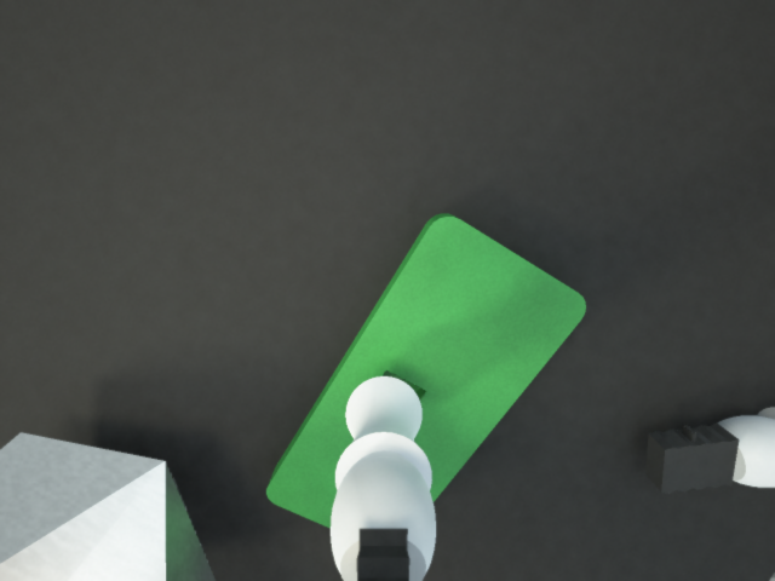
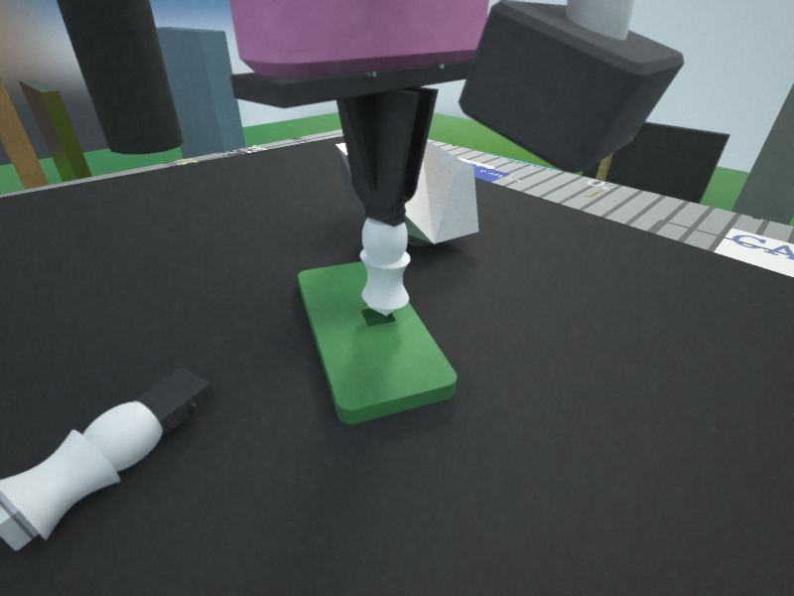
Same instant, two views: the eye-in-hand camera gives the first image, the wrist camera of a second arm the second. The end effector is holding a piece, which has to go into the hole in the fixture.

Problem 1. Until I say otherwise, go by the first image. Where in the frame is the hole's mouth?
[394, 398]
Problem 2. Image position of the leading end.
[384, 403]
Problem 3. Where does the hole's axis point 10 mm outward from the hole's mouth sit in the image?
[395, 421]
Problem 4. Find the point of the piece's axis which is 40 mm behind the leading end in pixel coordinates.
[383, 553]
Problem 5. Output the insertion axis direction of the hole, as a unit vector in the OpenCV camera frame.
[0.00, -0.30, 0.95]
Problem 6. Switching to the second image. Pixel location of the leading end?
[385, 305]
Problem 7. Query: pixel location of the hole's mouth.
[378, 315]
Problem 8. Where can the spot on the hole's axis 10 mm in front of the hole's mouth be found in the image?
[377, 297]
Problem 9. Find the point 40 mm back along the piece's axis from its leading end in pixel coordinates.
[384, 224]
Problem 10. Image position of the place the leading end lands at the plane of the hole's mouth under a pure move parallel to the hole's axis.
[385, 314]
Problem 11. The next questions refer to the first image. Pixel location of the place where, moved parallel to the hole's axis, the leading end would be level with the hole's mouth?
[384, 392]
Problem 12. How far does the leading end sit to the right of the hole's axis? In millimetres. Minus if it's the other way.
-2.8
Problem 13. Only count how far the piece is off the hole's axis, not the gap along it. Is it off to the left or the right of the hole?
left
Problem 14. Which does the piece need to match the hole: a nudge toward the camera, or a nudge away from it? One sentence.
It needs a nudge away from the camera.
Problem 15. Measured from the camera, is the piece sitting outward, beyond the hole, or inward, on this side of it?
Inward
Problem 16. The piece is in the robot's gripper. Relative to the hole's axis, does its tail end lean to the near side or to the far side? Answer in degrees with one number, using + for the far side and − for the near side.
0
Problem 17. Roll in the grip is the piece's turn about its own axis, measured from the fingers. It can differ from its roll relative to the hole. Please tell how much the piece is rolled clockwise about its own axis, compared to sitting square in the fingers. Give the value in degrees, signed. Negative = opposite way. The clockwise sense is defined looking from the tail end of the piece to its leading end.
0
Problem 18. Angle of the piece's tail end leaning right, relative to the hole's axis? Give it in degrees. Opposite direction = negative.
0
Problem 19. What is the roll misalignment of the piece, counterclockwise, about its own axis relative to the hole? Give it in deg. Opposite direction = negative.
30
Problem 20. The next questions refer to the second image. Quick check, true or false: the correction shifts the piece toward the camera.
True
